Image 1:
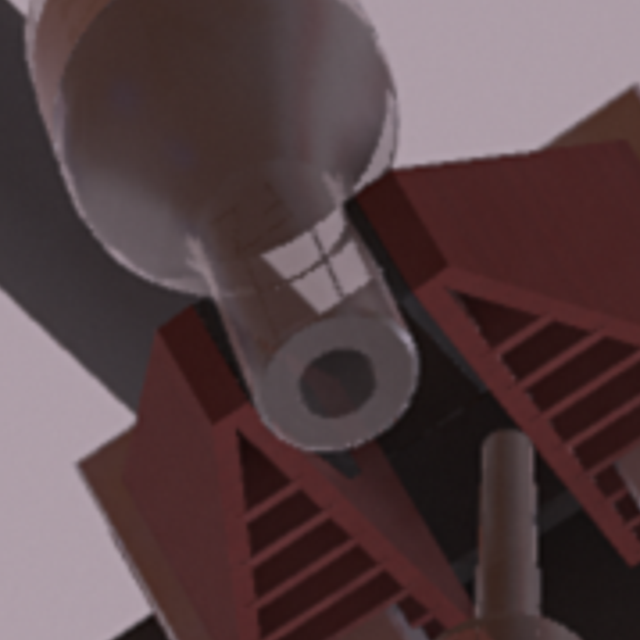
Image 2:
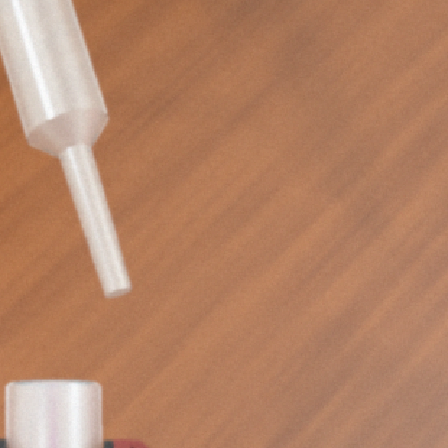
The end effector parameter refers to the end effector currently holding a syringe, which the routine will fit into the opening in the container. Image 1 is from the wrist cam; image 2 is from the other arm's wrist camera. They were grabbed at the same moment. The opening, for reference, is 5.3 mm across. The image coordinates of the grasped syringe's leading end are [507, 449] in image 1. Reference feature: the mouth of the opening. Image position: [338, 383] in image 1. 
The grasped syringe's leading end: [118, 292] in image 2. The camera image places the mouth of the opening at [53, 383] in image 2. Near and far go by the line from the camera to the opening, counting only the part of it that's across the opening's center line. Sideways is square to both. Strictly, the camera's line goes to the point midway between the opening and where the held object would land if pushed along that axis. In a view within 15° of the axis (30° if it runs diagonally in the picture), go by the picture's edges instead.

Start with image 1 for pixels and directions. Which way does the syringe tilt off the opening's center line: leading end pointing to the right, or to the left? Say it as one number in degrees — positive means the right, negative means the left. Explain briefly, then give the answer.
Leading end at [507, 449]
10 mm back along its center line: [507, 554]
If it were straight, that would be at [555, 546]
The difference has a component of 46.5 px to the left
At about 16.87 px/mm, that's 46.5 / 16.87 = 2.8 mm
Its rear end leans asin(2.8 / 10) = 16° that way, so its leading end points to the right
Final answer: 16
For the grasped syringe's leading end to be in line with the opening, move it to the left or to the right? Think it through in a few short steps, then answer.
Leading end at [507, 449], opening at [338, 383]
Gap along the axis ≈ 9.8 mm
Pushed straight in, it lands at [464, 361]
Its miss has a component of 124.6 px to the right
Scale that way ≈ 15.6 px/mm
Offset = 124.6 / 15.6 = 8.0 mm
Final answer: left
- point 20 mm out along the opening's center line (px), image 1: [419, 573]
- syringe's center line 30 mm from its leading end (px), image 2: [46, 61]
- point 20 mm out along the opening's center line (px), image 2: [51, 213]
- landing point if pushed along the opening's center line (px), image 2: [120, 380]
